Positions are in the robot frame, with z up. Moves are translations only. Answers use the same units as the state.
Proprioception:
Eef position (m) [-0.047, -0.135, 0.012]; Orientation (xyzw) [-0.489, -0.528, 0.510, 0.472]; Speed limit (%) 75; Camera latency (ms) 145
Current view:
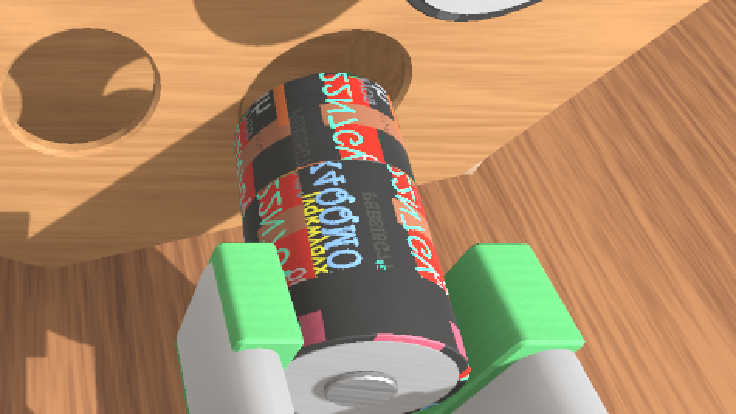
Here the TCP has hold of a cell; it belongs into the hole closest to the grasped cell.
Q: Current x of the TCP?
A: -0.047

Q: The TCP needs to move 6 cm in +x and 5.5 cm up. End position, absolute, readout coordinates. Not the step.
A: [0.013, -0.135, 0.067]
